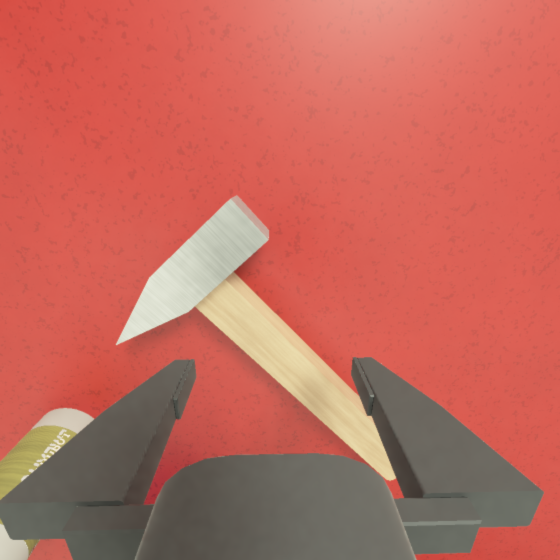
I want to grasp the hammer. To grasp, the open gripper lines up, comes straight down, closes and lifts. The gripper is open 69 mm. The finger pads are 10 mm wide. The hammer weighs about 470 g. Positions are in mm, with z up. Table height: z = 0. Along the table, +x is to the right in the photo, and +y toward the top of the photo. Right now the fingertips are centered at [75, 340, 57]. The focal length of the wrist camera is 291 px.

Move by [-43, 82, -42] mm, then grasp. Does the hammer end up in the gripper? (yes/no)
no

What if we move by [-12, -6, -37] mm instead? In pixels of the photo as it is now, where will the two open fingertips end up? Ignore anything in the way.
[192, 335] and [313, 334]

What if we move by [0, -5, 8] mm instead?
[193, 389] and [355, 387]

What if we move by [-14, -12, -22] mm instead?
[182, 360] and [313, 359]

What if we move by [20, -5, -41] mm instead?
[248, 330] and [366, 328]

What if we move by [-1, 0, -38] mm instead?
[210, 326] and [332, 324]

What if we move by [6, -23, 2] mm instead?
[212, 411] and [361, 409]

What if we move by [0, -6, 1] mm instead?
[196, 380] and [350, 377]
